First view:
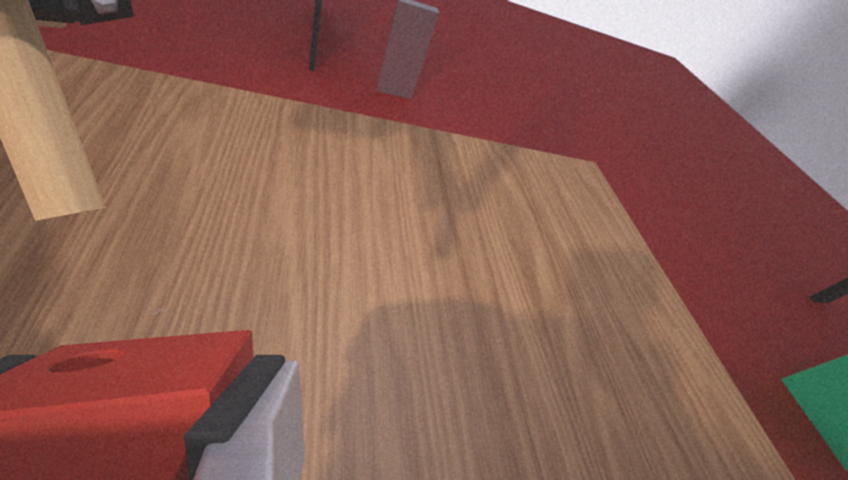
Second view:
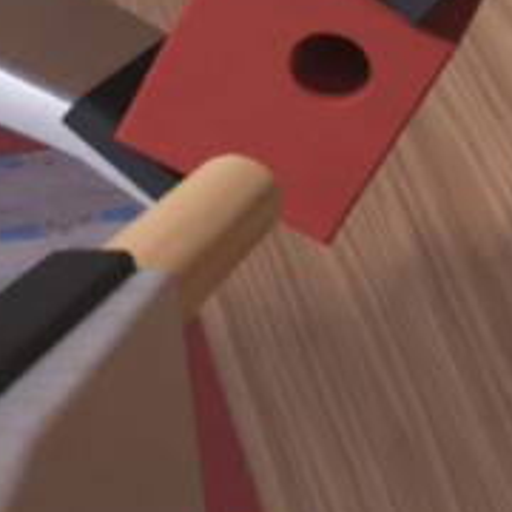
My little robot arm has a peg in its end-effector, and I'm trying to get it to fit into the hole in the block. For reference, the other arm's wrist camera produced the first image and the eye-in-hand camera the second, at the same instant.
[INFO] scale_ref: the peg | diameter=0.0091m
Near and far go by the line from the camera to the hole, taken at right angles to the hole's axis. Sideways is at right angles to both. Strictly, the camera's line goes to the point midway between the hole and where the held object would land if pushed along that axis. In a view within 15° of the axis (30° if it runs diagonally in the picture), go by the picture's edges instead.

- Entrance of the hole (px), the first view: [87, 360]
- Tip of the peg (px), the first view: [72, 214]
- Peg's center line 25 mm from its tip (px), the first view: [8, 54]
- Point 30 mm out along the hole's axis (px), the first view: [69, 185]
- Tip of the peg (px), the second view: [235, 199]
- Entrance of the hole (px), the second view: [330, 68]
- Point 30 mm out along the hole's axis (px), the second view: [213, 231]
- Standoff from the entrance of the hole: 25 mm
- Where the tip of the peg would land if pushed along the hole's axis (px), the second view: [329, 68]
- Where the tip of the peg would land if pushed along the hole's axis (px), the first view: [87, 360]

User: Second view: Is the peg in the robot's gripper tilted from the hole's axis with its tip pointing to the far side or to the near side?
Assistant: Far side

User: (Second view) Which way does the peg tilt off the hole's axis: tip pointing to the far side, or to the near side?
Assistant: Far side

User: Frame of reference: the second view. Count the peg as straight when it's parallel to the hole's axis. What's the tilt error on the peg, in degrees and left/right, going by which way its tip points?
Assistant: 6.5° right

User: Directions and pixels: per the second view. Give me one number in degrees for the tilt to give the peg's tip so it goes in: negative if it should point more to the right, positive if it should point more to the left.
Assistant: +6.5°
